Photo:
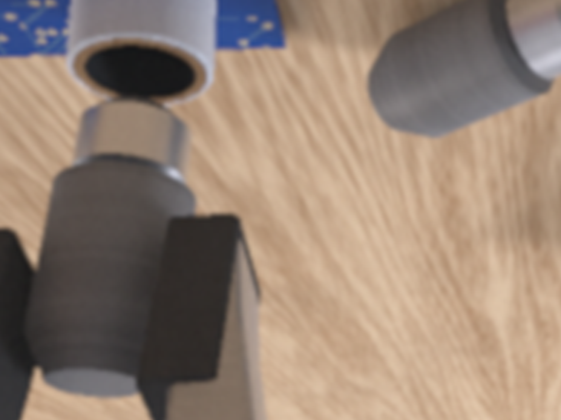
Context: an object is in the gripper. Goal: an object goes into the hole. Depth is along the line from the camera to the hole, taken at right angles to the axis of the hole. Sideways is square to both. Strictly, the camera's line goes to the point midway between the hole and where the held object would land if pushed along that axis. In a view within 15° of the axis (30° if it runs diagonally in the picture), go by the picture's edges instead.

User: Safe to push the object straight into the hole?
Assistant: No. Tilt the object's back end 5 deg right, pivoting on its tip. Then guide it straight in.
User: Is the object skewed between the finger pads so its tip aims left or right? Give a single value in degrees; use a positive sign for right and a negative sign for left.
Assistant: 4
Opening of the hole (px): (141, 72)
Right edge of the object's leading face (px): (177, 122)
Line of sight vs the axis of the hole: 59 deg
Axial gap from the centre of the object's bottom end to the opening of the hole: 8.1 mm
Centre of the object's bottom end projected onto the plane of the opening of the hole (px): (141, 72)
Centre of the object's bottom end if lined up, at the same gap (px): (138, 116)
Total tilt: 5 deg
